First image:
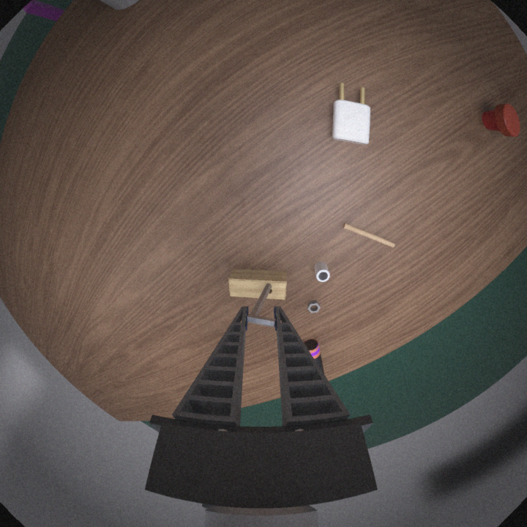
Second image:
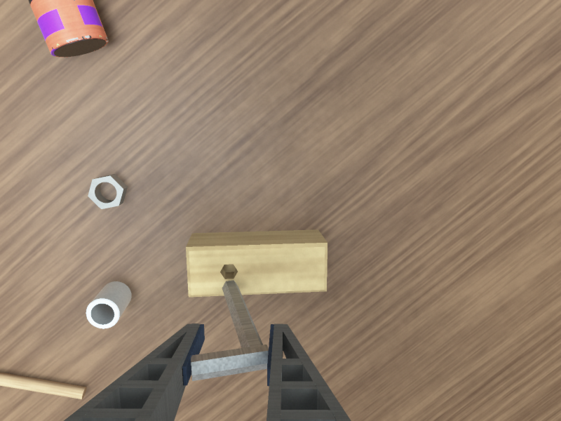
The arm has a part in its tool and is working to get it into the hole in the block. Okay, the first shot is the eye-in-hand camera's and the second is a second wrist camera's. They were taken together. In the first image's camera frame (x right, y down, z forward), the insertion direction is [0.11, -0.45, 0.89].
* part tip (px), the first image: x=268, y=285
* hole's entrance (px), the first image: x=268, y=290
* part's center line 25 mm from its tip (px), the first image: x=261, y=299
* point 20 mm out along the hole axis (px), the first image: x=267, y=302
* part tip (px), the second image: x=229, y=286
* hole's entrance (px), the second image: x=229, y=271
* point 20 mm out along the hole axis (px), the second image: x=227, y=291
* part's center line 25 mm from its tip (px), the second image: x=240, y=314
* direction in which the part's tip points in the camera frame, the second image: [-0.26, -0.21, 0.94]
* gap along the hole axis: 1 mm
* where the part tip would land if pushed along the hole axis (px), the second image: x=229, y=286
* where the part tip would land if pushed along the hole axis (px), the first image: x=268, y=285
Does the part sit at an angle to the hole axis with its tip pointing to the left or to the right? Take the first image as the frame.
right
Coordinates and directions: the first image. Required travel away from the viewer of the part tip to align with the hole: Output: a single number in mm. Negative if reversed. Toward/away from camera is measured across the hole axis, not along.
6
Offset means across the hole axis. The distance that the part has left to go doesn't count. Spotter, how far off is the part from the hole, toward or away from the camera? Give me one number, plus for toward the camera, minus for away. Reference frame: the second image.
-6 mm
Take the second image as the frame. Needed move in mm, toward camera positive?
6 mm
